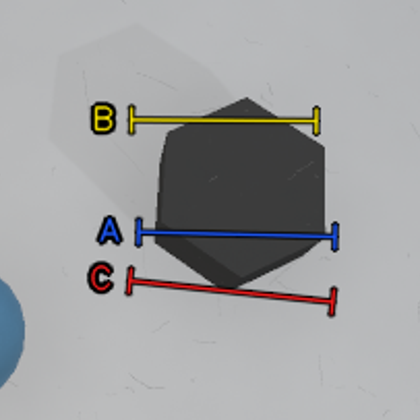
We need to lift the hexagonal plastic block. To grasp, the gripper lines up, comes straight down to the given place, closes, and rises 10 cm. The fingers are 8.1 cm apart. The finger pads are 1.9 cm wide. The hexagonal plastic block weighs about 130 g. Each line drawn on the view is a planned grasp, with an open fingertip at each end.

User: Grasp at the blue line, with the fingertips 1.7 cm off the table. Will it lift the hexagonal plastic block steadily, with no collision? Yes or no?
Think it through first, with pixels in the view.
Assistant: Open fingertips: [138, 232] and [335, 236]
Way in: clear.
The fingers overlap it by 2.5 cm from their tips.
Width at the pads: 6.3 cm
Once gripped, the pads press on it head-on.
Weight: about 130 g
Center of mass: [236, 196], 1.5 cm horizontally from the middle of where it's gripped
The pads can hold that.
Answer: Yes
